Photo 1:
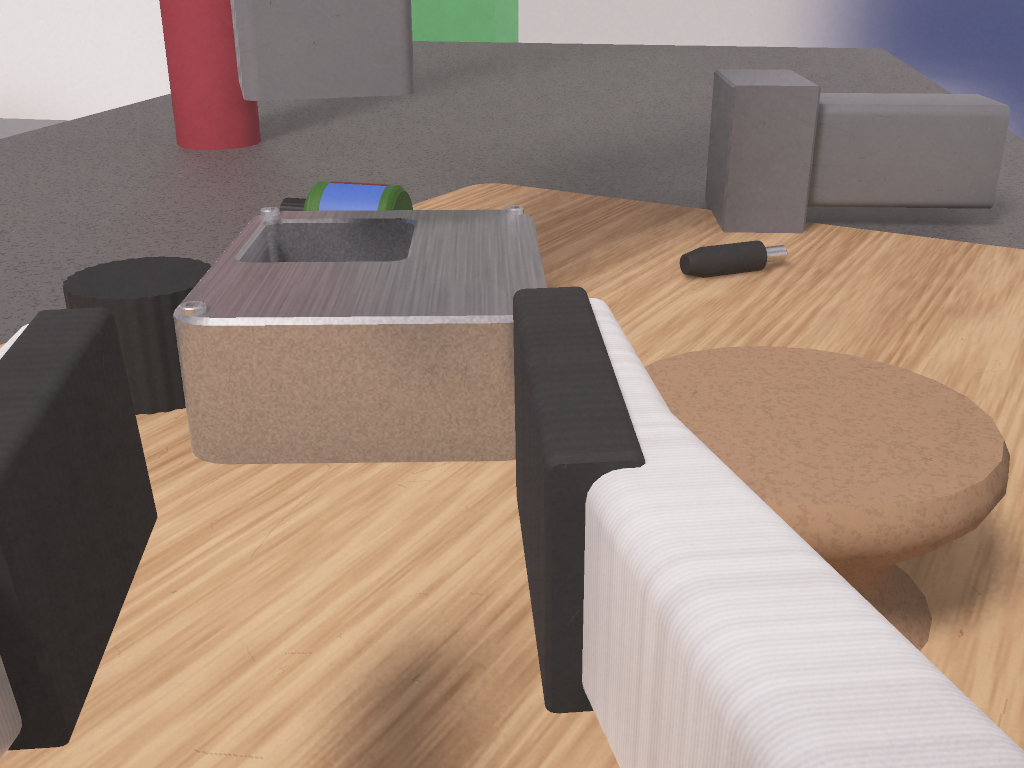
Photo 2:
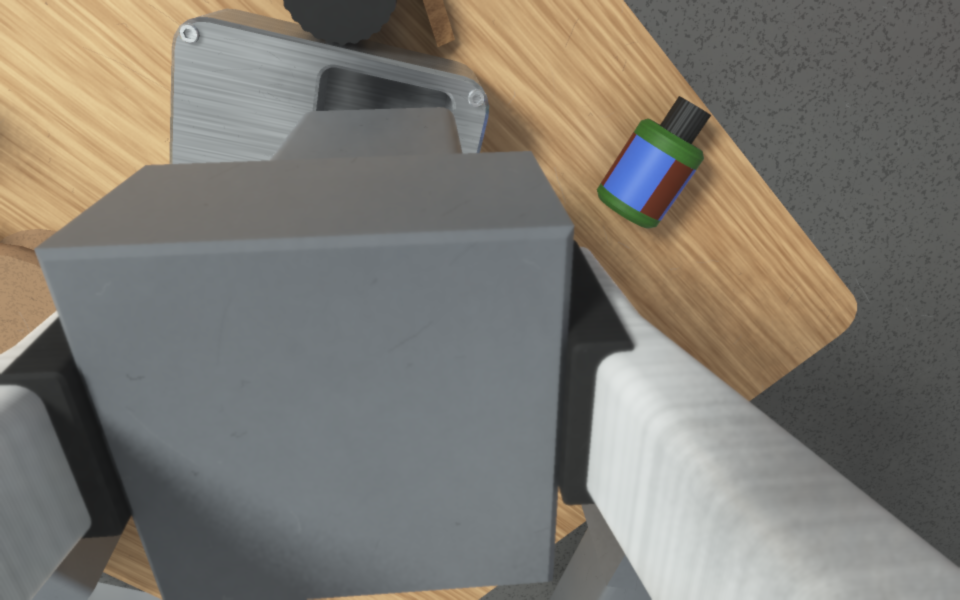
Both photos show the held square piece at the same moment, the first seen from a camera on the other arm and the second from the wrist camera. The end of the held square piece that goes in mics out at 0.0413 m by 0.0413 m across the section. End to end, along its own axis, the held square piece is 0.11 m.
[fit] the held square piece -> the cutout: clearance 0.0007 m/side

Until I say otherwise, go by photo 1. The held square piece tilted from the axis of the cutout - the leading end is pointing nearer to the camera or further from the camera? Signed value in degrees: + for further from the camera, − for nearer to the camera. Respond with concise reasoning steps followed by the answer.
If it were straight, the held square piece would be seen about 83° from end-on
It's seen about 82° from end-on
Its rear end leans 83 - 82 = 1° nearer to the camera, so its leading end points further from the camera
=> 1
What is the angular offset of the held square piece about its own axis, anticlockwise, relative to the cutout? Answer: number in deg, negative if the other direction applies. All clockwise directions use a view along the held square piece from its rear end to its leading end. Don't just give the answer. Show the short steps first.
Across its leading end, its midline runs from (241, 89) to (402, 83)
Matched to the cutout, that would run from (242, 86) to (403, 86)
So it's rolled about 14° anticlockwise
=> 14
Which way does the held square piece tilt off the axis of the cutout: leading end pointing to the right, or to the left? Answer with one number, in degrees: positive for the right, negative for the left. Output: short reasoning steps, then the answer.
Leading end at (323, 86)
10 mm back along its center line: (320, 45)
If it were straight, that would be at (320, 45)
The difference has a component of 0.1 px to the left
At about 3.99 px/mm, that's 0.1 / 3.99 = 0.0 mm
Its rear end leans asin(0.0 / 10) = 0° that way
=> 0
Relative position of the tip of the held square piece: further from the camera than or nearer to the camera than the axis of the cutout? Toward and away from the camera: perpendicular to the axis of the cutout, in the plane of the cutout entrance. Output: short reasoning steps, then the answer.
Photo 1: leading end at (323, 86), cutout at (332, 238)
Photo 2: leading end at (382, 185), cutout at (378, 146)
Let g be the gap along the axis, d the offset away from photo 1's camera, and s the offset to the right in photo 1
s ≈ 0.5 mm
In photo 1 it looks 38.9 mm out along the axis: 0.97 g + 0.25 d = 38.9
In photo 2 it looks 2.8 mm across the axis (right is positive): 0.99 d + 0.14 s = 2.8
Solving: g = 39.4 mm, d = 2.8 mm
=> further
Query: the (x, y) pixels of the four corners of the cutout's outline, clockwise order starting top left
(267, 219), (415, 218), (405, 260), (235, 261)
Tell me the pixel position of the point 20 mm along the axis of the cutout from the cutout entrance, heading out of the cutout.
(326, 164)
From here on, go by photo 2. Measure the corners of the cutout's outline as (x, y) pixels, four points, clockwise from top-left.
(321, 64), (455, 95), (429, 217), (305, 194)
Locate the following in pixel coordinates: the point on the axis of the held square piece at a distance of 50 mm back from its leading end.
(370, 259)
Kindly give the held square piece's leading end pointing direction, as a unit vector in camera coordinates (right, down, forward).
[-0.07, -0.47, 0.88]
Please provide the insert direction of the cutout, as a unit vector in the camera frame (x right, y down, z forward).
[-0.09, -0.47, 0.88]
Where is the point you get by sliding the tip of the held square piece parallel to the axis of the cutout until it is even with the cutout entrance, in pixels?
(387, 148)
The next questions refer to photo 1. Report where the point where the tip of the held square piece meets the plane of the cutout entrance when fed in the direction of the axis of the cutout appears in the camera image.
(333, 235)
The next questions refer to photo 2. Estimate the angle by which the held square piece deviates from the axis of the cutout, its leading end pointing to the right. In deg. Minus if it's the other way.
1
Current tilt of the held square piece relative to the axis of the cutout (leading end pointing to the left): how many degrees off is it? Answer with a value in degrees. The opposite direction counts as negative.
-1
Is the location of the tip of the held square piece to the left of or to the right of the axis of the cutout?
right
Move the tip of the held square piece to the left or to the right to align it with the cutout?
left
